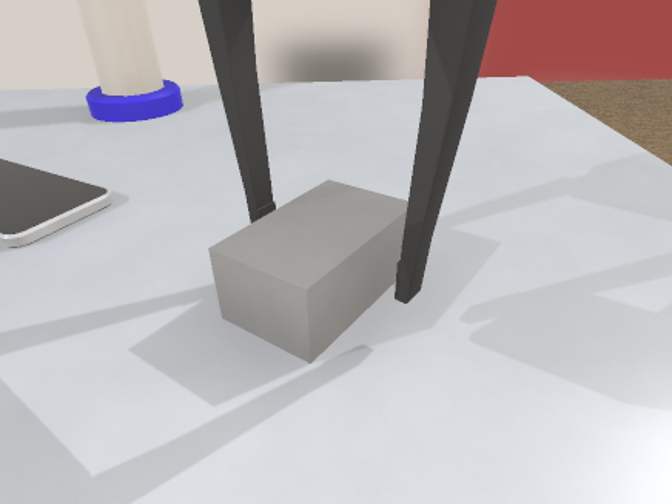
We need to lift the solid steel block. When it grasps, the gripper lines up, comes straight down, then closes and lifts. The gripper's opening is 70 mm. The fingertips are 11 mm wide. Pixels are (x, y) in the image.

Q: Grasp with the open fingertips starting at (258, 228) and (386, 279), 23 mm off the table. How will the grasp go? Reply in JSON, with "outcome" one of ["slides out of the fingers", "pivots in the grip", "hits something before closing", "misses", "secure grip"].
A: {"outcome": "secure grip"}
